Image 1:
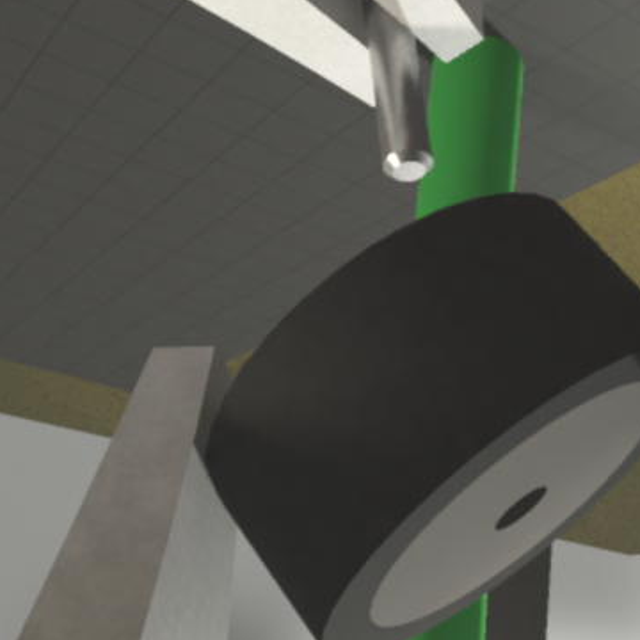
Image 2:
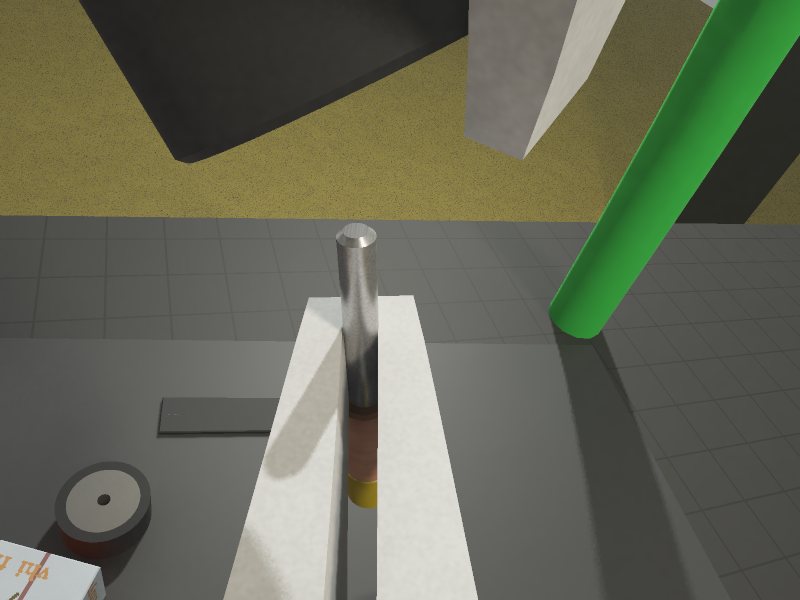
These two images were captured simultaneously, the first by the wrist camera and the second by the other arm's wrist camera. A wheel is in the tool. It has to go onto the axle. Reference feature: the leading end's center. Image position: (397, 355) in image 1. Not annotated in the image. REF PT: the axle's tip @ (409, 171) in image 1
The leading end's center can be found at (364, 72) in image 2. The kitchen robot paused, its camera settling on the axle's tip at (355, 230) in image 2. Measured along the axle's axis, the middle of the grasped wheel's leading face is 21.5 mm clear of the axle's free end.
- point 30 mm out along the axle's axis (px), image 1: (445, 441)
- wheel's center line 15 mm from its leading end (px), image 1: (494, 476)
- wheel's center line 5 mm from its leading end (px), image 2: (342, 23)
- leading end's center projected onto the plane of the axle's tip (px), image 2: (370, 245)
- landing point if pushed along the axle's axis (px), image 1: (374, 167)
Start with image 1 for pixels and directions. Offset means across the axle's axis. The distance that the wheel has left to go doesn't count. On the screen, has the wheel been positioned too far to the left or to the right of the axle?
It has been positioned too far to the left.
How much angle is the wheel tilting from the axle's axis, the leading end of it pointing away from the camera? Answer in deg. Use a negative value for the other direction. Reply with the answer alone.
+2
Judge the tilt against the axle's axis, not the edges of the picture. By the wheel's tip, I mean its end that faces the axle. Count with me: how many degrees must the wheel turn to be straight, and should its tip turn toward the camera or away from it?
2 degrees, toward the camera.
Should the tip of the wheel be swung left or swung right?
It should be swung right.
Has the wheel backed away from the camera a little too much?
No
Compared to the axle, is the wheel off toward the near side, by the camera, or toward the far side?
Toward the near side, 1.5 mm.
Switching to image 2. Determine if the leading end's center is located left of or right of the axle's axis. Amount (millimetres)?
right, 1.7 mm
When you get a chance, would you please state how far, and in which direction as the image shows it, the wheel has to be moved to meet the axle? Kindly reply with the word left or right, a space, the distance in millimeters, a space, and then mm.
left 1.7 mm
